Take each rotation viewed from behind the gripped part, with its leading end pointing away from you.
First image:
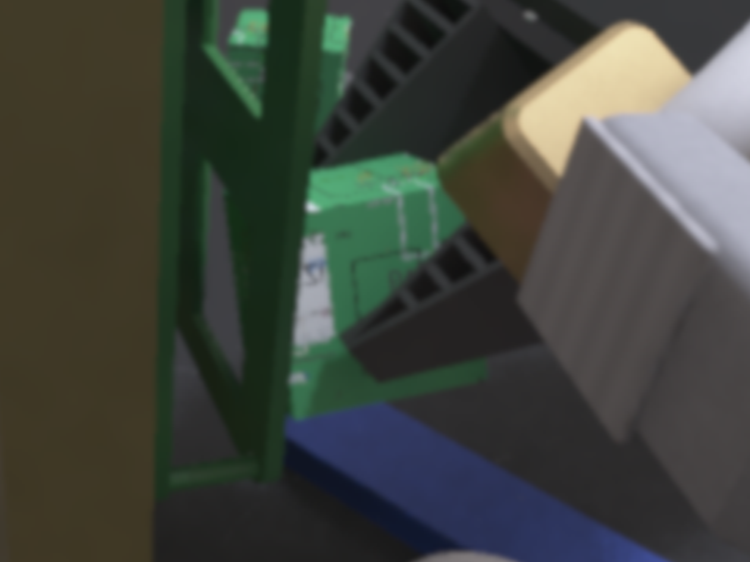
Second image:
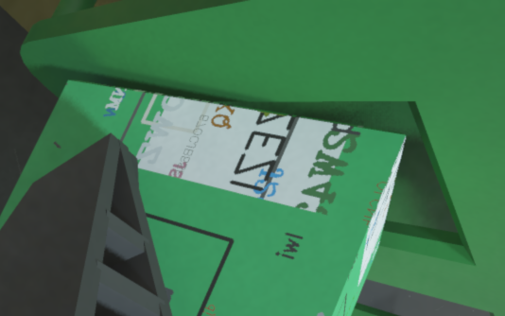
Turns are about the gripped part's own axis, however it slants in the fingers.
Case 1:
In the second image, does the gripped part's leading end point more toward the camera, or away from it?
away

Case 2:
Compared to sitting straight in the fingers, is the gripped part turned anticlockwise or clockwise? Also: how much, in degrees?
clockwise, 19°

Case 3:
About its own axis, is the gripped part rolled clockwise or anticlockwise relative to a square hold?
clockwise
